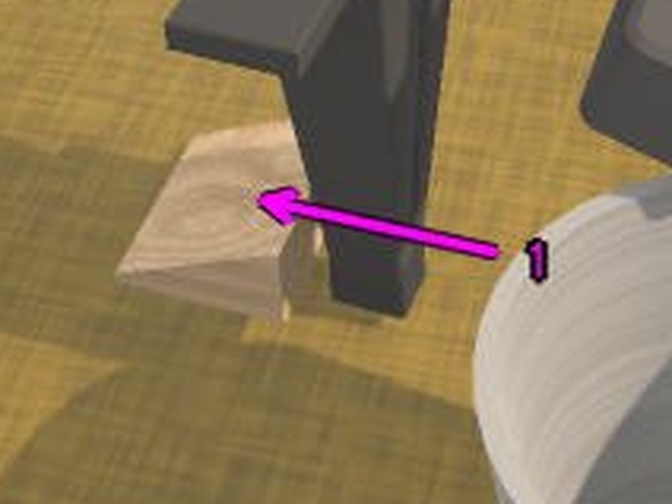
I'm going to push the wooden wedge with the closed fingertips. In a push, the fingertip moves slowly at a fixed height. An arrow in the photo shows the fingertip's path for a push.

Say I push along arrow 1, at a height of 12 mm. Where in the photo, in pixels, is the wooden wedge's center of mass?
[255, 210]

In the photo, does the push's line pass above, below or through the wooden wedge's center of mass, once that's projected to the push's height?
Through it

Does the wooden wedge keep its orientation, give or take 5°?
Yes.
